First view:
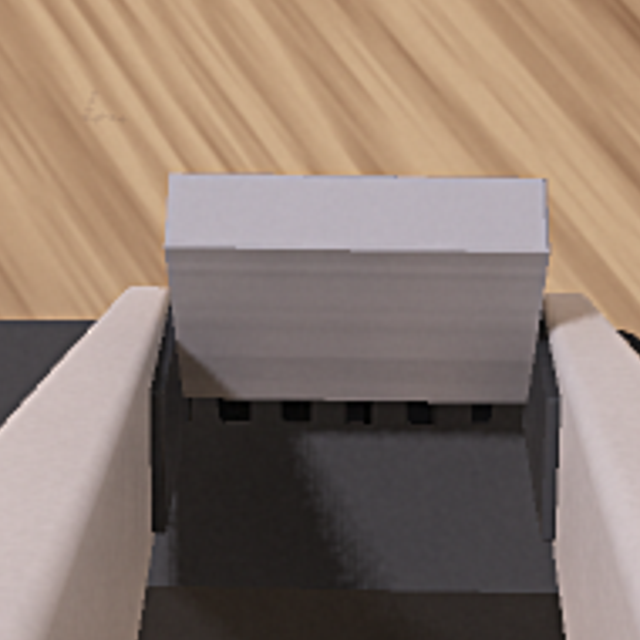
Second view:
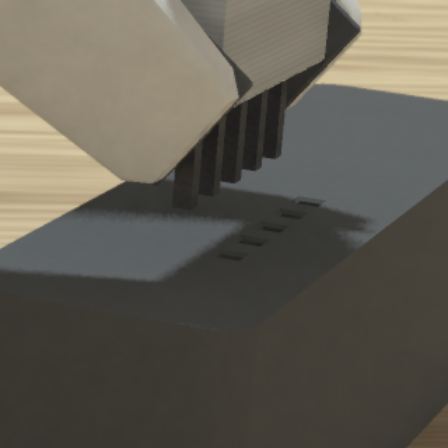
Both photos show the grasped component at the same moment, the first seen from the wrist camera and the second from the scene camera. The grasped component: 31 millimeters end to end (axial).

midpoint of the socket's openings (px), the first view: (299, 410)
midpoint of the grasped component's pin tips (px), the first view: (354, 412)
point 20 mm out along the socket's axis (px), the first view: (295, 290)
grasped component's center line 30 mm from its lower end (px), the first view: (357, 216)
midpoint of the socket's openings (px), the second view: (270, 227)
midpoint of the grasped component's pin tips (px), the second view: (228, 180)
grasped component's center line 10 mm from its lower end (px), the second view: (239, 56)
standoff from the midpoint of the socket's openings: 4.5 mm
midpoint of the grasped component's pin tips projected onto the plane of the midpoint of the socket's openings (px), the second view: (224, 234)
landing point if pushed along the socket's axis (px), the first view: (354, 437)
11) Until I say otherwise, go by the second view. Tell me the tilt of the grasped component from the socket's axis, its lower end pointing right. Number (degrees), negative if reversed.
0
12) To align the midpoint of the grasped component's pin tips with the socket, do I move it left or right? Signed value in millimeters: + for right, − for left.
3.7
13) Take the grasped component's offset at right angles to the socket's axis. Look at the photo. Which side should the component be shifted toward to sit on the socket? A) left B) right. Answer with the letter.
B
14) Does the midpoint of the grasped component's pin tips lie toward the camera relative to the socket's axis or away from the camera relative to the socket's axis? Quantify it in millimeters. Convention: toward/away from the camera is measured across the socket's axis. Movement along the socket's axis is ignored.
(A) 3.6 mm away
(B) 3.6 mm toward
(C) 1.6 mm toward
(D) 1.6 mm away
B
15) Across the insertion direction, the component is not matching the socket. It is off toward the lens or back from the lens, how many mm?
Toward the lens, 3.6 mm.
